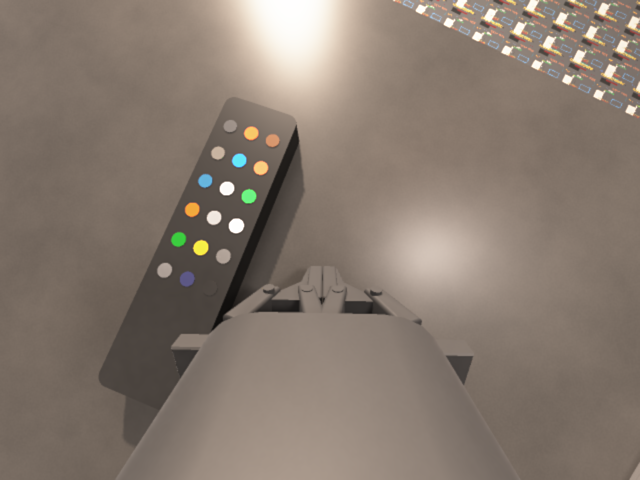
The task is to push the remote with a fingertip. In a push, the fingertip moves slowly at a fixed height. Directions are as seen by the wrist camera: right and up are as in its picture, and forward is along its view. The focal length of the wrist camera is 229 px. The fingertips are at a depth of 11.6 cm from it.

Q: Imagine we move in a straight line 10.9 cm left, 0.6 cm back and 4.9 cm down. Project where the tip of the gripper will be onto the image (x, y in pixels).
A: [96, 391]

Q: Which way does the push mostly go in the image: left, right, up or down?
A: left

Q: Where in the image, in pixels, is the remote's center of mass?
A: [212, 242]

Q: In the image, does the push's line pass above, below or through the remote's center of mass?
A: Below it

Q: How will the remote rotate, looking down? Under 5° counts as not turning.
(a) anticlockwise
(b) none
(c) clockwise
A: c

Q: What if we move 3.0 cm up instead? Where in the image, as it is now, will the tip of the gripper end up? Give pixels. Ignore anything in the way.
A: [322, 227]
